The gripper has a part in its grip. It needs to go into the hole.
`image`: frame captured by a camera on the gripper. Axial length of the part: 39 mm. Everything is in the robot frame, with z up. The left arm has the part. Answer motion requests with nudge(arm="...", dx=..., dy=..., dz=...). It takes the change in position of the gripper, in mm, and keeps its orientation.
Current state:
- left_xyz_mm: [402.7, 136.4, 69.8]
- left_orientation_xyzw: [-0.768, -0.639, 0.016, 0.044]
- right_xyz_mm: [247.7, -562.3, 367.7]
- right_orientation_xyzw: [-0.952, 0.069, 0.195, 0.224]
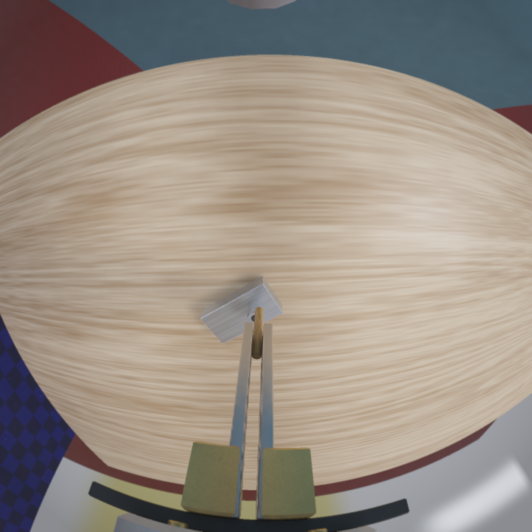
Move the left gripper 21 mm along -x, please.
nudge(arm="left", dx=-21.0, dy=0.0, dz=0.0)
